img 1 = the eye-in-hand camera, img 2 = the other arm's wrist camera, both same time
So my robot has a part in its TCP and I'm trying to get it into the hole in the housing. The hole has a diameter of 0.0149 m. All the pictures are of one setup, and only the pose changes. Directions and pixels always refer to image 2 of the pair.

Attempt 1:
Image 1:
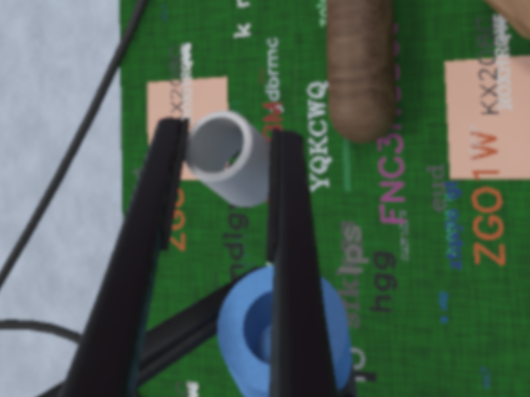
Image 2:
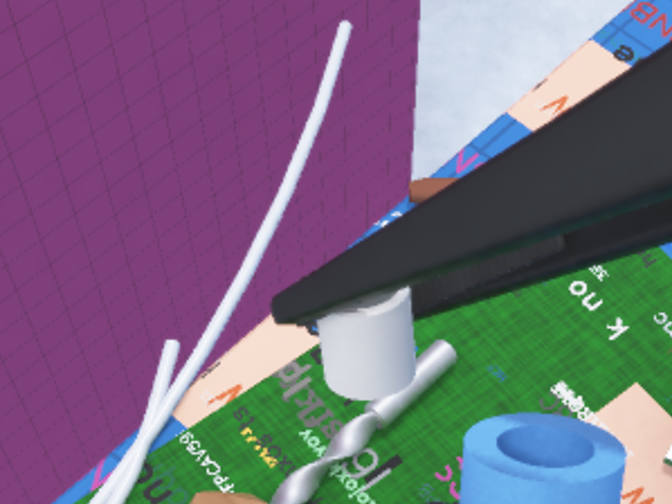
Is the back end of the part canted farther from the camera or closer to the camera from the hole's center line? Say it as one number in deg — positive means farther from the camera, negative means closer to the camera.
-16

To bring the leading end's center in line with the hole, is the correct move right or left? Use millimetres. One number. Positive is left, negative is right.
-28

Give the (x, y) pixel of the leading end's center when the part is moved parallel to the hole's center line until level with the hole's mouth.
[369, 396]

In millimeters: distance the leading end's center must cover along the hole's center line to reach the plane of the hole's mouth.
4 mm

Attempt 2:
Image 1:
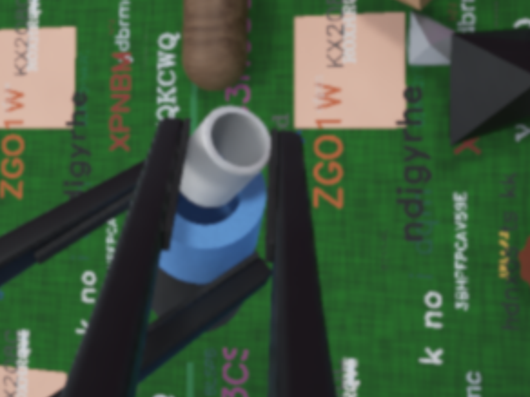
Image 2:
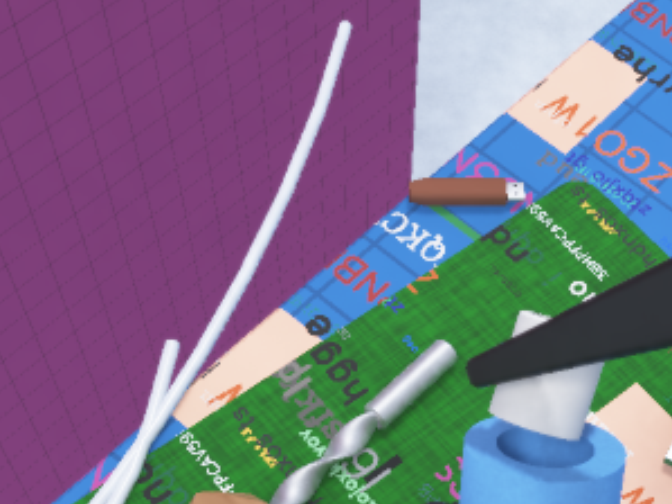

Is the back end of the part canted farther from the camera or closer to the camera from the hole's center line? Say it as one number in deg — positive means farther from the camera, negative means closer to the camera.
+16

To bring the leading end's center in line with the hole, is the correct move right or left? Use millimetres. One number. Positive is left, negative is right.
-2

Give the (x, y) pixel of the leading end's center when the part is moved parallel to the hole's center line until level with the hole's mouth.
[532, 440]

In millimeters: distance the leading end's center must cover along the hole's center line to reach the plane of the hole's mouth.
3 mm

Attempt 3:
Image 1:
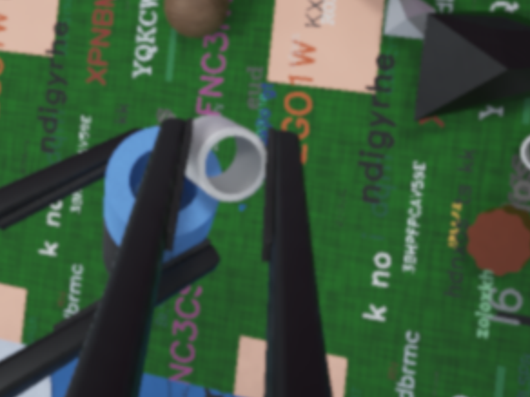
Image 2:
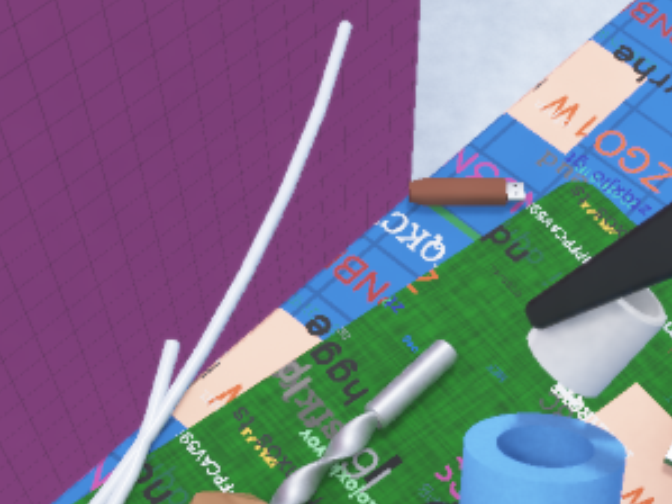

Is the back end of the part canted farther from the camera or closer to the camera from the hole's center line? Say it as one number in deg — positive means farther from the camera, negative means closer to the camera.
-6

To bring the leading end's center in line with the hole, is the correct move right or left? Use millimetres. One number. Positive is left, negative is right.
+1

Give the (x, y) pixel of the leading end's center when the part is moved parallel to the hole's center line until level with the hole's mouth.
[557, 423]

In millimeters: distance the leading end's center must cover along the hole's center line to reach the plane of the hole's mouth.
10 mm
